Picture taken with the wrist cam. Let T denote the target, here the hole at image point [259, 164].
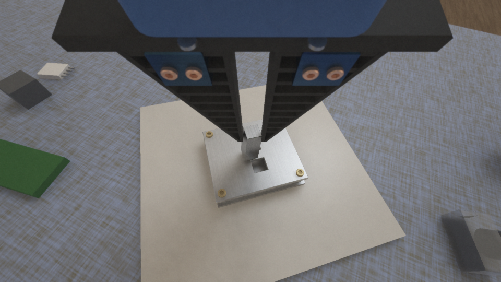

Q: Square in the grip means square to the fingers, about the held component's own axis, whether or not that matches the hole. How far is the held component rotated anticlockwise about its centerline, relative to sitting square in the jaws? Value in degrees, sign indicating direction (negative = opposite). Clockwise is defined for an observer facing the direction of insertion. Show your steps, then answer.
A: Across its bottom, its midline runs from [242, 155] to [255, 152]
Square in the fingers, that would run from [242, 153] to [255, 154]
So it's rolled about 17° anticlockwise
=> 17
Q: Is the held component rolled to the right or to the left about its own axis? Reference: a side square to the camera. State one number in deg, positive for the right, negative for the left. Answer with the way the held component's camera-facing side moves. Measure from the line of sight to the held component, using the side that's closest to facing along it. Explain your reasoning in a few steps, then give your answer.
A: Across its bottom, its midline runs from [242, 155] to [255, 152]
Square to the camera, that would run from [242, 153] to [255, 154]
So it's rolled about 24° to the right
=> 24
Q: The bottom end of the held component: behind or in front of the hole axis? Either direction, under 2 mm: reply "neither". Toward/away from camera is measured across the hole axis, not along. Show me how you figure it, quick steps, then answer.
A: Bottom at [249, 154], hole at [259, 164]
Gap along the axis ≈ 2.5 mm
Pushed straight in, it lands at [249, 155]
Its miss has a component of 8.7 px away from the viewer
Scale that way ≈ 1.06 px/mm
Offset = 8.7 / 1.06 = 8.2 mm
=> Behind
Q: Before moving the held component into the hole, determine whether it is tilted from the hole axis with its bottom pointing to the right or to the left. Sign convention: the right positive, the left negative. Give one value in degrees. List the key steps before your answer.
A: Bottom at [249, 154]
30 mm back along its center line: [252, 131]
If it were straight, that would be at [249, 133]
The difference has a component of 2.4 px to the right
At about 1.39 px/mm, that's 2.4 / 1.39 = 1.7 mm
Its back end leans asin(1.7 / 30) = 3° that way, so its bottom points to the left
=> -3
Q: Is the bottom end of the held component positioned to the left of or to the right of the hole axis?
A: Left
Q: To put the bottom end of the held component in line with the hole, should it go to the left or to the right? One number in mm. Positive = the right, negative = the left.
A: 9.1
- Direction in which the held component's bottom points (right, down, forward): [-0.09, 0.58, 0.81]
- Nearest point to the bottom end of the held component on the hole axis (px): [259, 163]
